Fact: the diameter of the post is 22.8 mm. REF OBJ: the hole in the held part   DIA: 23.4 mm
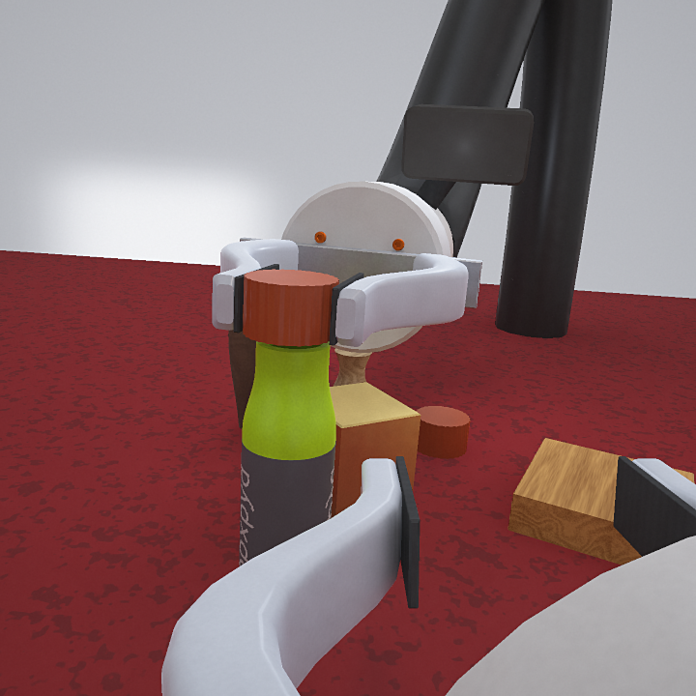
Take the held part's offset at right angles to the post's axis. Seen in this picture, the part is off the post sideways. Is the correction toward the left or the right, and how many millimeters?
Toward the right, 1.3 mm
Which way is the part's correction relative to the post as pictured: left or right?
Right
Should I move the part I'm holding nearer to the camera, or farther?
I should move it farther.
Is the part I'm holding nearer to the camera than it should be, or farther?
It's nearer than it should be.
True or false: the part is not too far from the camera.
True
